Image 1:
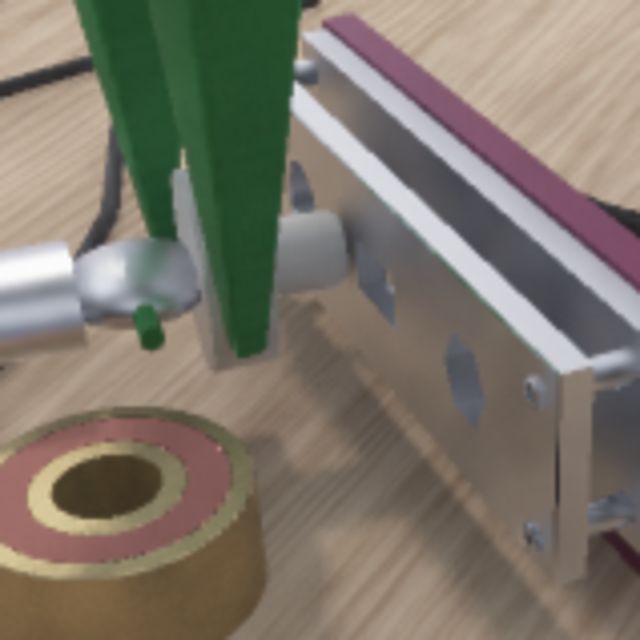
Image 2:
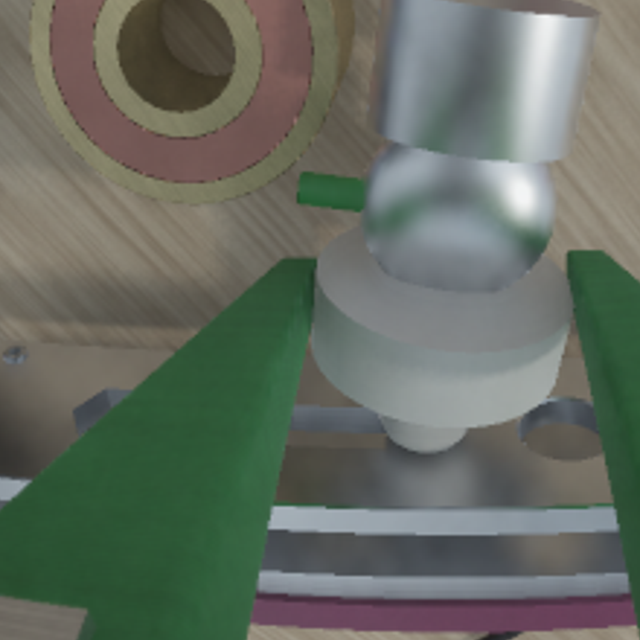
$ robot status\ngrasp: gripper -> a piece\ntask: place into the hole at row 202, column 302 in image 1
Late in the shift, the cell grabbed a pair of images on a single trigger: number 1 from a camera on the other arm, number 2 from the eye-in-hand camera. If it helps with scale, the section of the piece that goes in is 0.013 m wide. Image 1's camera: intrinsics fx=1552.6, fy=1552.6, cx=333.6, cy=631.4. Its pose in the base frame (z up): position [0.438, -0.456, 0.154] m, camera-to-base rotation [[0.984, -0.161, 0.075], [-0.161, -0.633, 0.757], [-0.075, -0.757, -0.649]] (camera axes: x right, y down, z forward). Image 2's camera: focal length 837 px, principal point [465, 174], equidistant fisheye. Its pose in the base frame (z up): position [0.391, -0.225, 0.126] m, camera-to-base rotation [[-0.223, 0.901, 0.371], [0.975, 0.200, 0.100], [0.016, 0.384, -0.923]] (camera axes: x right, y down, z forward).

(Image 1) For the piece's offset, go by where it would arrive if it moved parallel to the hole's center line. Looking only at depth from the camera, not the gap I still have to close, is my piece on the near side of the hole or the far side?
It's on the near side.
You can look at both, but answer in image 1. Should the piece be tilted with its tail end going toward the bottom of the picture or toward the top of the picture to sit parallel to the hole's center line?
Down
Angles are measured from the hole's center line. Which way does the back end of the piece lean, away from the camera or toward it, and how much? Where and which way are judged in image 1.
Away from the camera, 7 degrees.
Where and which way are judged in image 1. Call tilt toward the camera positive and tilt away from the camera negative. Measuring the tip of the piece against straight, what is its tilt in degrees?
+7°
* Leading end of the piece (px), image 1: [340, 246]
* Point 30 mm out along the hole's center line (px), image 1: [145, 240]
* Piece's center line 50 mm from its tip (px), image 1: [52, 298]
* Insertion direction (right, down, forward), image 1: [0.93, -0.29, 0.23]
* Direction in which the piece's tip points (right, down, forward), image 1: [0.97, -0.21, 0.13]
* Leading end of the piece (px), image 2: [422, 427]
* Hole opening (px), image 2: [566, 427]
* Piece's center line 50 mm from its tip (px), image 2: [475, 102]
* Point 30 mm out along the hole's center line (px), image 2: [583, 250]
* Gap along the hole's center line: 0.9 mm
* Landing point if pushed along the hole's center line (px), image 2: [422, 431]
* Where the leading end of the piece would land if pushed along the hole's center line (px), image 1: [345, 245]
